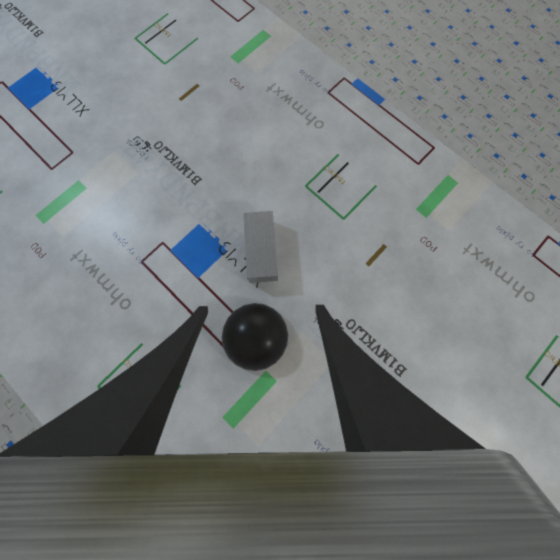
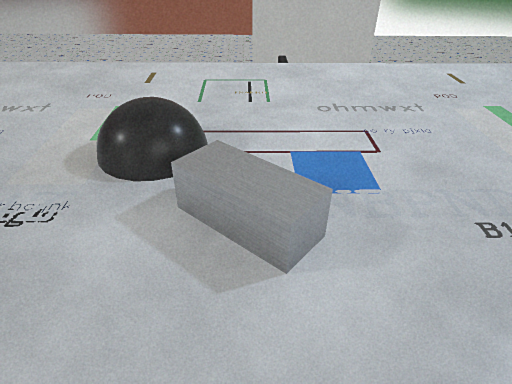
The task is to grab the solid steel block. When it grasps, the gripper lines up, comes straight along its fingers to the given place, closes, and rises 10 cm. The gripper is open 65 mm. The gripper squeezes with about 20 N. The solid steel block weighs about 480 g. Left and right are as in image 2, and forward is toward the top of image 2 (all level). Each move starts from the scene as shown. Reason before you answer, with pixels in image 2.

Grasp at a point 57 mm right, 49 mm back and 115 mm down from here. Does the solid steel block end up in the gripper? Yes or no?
Open fingertips: (183, 225) and (283, 168)
Their height above the table: 18 mm
Way in: clear.
The fingers overlap it by 14 mm from their tips.
Width at the pads: 31 mm
Once gripped, the pads press on it head-on.
Weight: about 480 g
Center of mass: (247, 199)
The pads can hold that.
Answer: Yes

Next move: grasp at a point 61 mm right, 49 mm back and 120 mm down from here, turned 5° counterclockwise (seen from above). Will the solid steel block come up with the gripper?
Open fingertips: (198, 238) and (285, 174)
Their height above the table: 13 mm
Way in: clear.
The fingers overlap it by 20 mm from their tips.
Width at the pads: 31 mm
Once gripped, the pads press on it head-on.
Weight: about 480 g
Center of mass: (247, 199)
The pads can hold that.
Answer: Yes.

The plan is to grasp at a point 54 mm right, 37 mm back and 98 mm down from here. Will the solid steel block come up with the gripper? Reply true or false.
Open fingertips: (177, 176) and (278, 128)
Their height above the table: 35 mm
Way in: clear.
Between the pads: nothing. They close 7 mm short of it.
Answer: false

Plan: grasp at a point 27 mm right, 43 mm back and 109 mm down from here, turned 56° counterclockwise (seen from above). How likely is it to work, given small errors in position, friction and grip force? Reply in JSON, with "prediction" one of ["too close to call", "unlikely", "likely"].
Open fingertips: (174, 144) and (178, 217)
Their height above the table: 24 mm
Way in: clear.
The fingers overlap it by 4 mm from their tips.
They meet a corner or a slope.
That's too steep for friction to hold.
Answer: {"prediction": "unlikely"}

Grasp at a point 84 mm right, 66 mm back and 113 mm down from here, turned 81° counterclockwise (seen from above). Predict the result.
Open fingertips: (253, 180) and (357, 257)
Their height above the table: 20 mm
Way in: a finger hits the solid steel block at (240, 172).
Answer: A finger hits the solid steel block on the way in.
